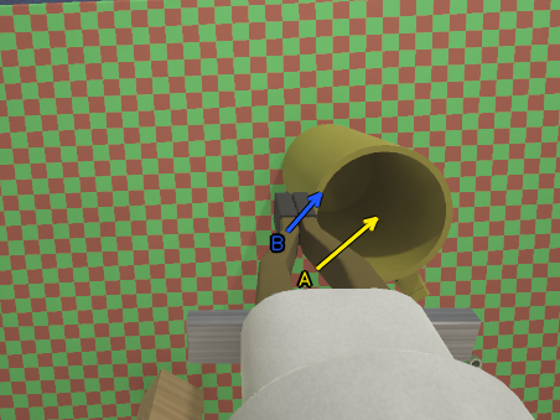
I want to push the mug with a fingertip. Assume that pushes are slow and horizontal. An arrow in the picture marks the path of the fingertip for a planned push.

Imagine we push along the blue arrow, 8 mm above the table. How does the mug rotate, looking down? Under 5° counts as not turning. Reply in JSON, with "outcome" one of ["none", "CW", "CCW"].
{"outcome": "none"}
